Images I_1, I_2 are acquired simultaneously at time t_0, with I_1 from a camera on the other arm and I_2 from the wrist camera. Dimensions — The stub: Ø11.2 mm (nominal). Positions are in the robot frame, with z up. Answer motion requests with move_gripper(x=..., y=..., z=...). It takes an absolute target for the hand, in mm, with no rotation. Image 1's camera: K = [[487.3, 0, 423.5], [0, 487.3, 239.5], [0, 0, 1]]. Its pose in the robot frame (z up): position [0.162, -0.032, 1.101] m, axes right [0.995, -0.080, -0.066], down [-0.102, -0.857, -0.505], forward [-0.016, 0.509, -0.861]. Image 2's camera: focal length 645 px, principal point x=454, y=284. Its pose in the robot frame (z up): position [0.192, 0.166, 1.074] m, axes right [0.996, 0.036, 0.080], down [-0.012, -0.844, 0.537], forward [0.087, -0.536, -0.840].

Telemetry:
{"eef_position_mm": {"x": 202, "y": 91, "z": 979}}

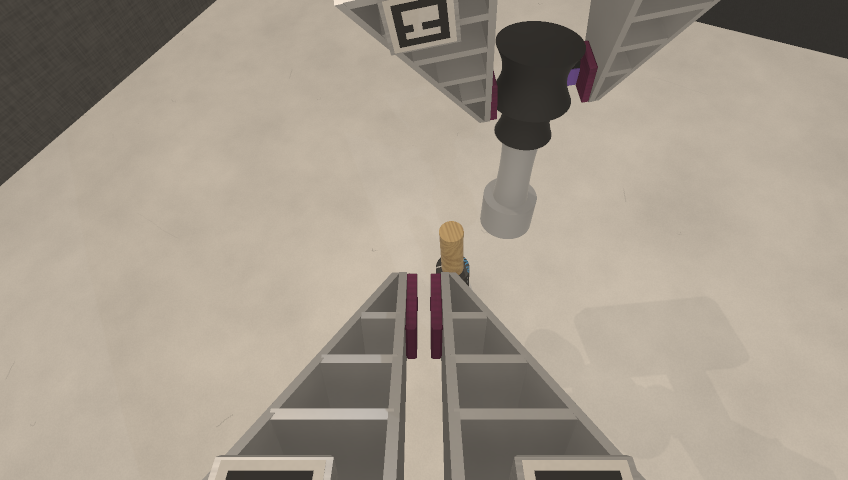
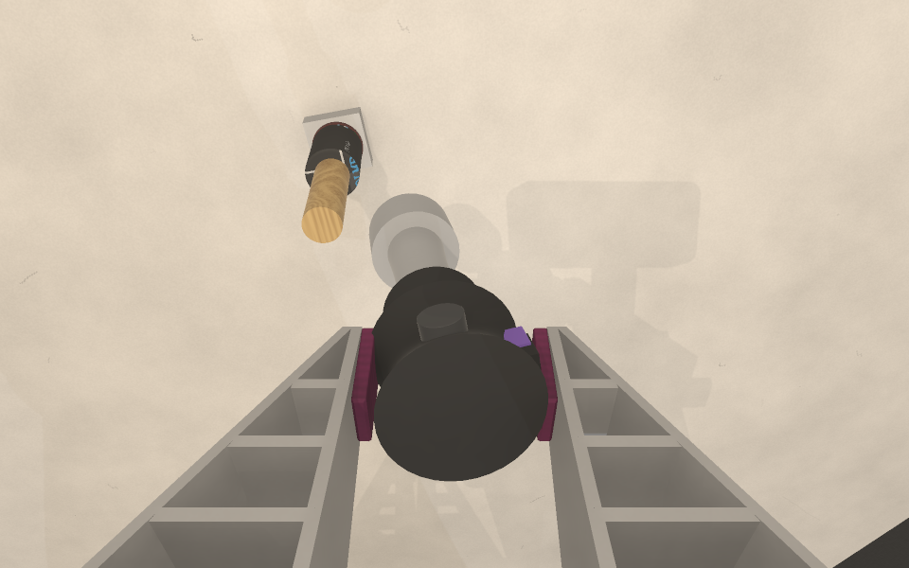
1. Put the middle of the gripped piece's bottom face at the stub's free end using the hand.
move_gripper(x=178, y=91, z=974)
